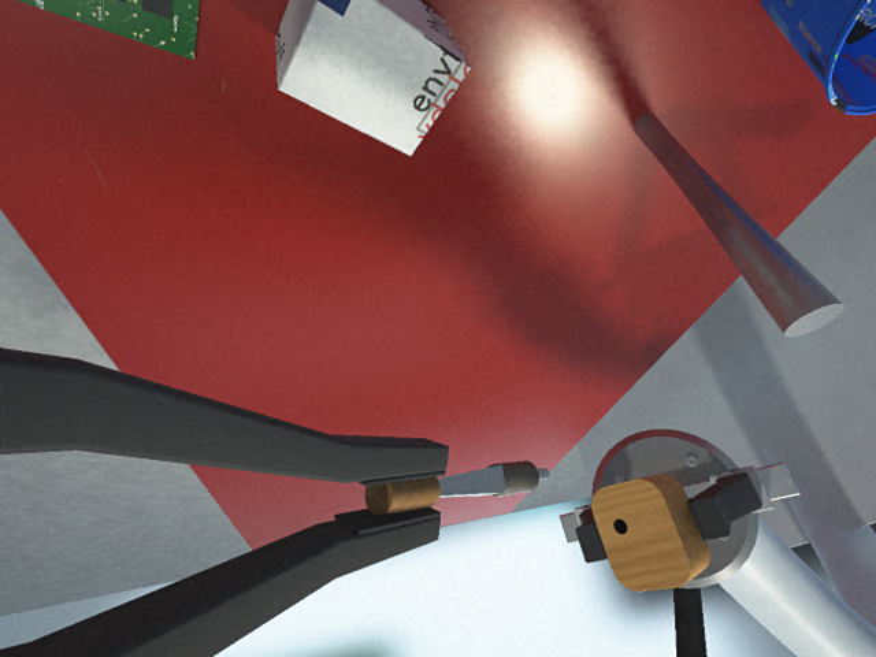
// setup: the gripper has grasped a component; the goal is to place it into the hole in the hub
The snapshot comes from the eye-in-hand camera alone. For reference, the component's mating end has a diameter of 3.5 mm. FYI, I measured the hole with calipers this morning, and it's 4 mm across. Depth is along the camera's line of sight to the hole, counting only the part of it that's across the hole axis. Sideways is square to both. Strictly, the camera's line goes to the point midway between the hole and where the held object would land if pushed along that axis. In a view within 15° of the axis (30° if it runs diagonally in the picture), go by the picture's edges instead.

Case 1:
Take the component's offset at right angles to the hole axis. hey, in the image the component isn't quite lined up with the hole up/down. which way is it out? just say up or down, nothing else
up
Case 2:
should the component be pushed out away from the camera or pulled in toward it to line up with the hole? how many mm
pulled in toward the camera, 17.2 mm
